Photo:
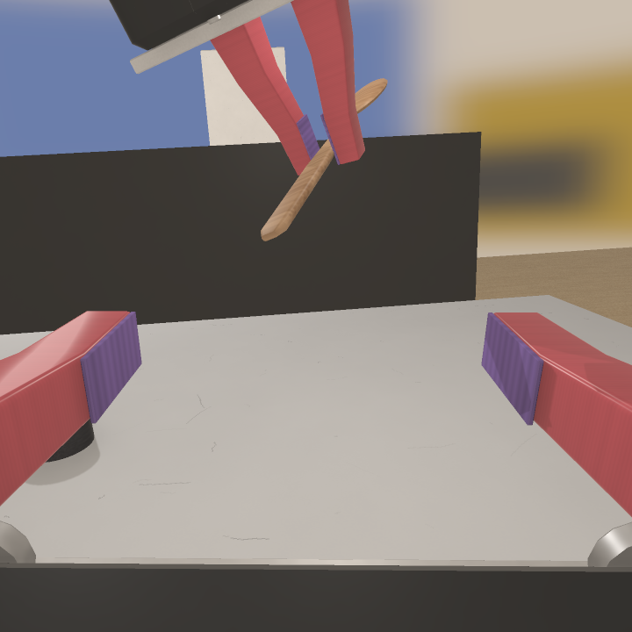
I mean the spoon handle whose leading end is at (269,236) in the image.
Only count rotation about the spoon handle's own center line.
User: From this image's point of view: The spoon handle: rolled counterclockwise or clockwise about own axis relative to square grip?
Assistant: counterclockwise
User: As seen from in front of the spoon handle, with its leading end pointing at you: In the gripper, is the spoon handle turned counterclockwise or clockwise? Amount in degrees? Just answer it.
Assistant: counterclockwise, 10 deg
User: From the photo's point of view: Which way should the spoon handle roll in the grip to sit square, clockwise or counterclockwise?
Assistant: clockwise
